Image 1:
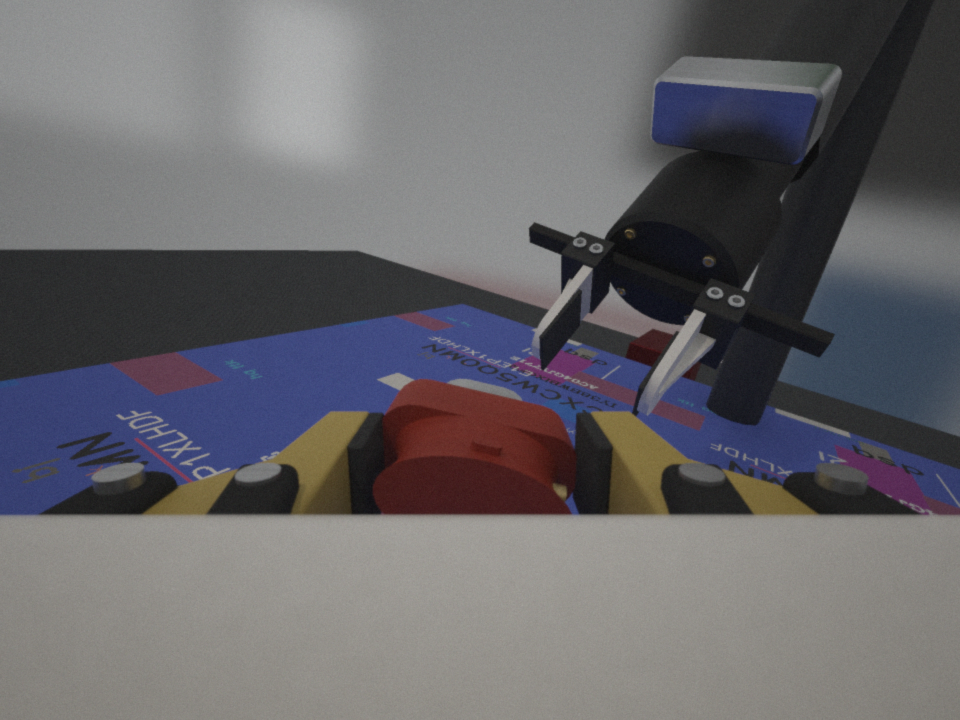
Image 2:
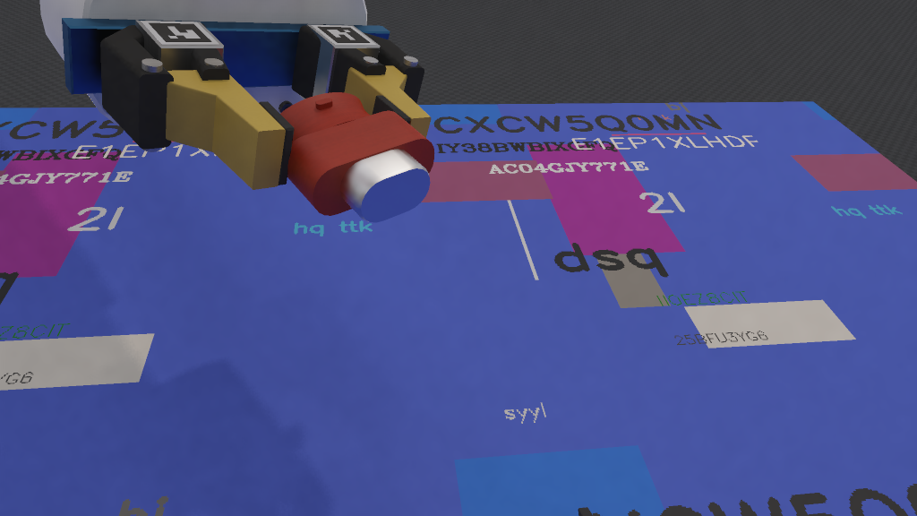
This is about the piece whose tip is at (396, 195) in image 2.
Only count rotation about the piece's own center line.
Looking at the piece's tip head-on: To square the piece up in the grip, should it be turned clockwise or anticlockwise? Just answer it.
Clockwise
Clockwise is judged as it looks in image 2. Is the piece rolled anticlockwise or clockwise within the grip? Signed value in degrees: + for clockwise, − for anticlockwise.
-13
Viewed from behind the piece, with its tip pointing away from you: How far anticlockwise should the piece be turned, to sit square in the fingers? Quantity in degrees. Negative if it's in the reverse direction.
13
